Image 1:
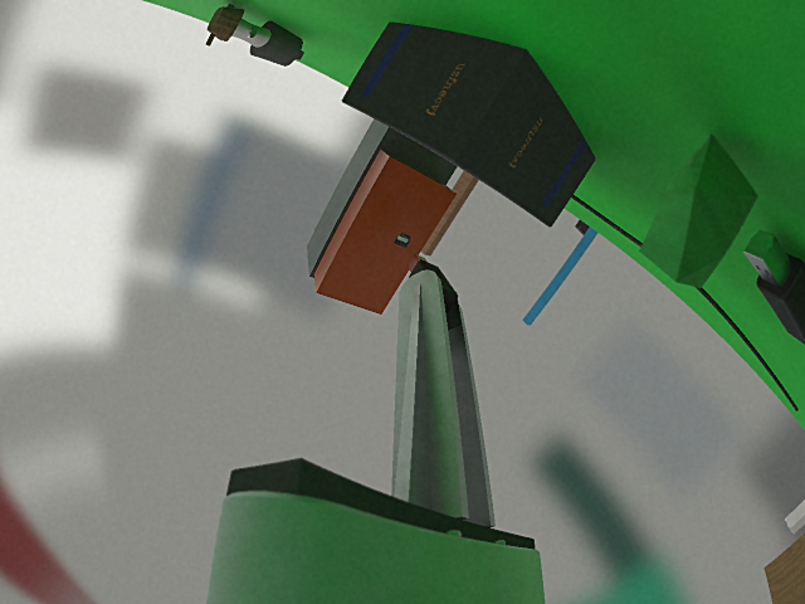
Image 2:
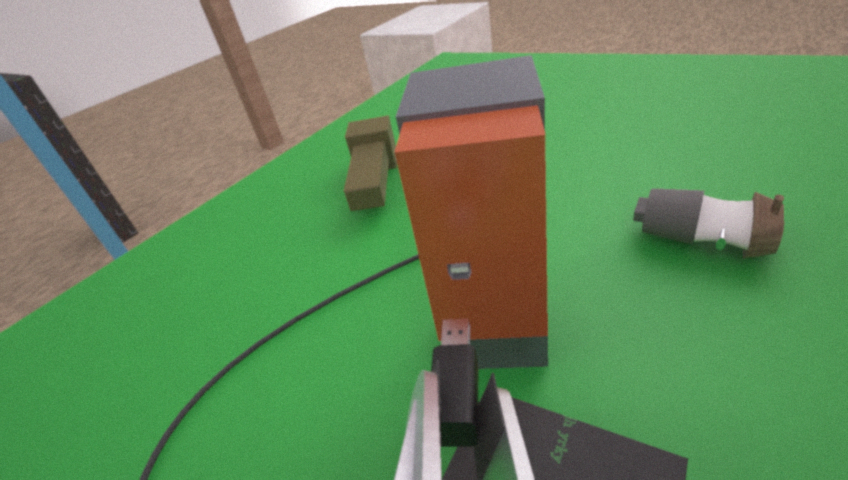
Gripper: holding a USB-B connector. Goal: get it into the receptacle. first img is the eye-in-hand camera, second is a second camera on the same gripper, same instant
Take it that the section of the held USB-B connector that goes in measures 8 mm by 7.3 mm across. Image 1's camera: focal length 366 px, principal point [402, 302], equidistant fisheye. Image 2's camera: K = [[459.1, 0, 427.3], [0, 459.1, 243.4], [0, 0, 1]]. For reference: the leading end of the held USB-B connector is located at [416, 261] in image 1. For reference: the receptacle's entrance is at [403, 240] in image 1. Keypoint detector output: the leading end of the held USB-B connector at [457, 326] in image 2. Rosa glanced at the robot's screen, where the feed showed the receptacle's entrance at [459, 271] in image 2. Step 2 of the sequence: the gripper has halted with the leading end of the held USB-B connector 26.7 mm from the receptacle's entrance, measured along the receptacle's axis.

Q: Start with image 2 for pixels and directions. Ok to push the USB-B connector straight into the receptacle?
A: Yes. It's lined up and straight, so push it straight in.

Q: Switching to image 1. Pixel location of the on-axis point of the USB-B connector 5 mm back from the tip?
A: [419, 266]

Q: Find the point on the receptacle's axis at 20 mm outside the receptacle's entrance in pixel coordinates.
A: [412, 255]

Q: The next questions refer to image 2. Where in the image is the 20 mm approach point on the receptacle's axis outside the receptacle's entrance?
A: [457, 311]

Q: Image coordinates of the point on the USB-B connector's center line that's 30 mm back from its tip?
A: [453, 410]

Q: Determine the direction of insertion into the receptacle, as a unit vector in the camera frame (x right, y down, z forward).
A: [0.08, -0.62, 0.78]

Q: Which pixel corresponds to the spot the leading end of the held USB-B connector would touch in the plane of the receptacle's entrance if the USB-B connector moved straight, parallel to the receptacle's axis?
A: [459, 271]

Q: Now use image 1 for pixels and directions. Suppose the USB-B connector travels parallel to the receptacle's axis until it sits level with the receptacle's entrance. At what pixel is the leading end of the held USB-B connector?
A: [402, 240]
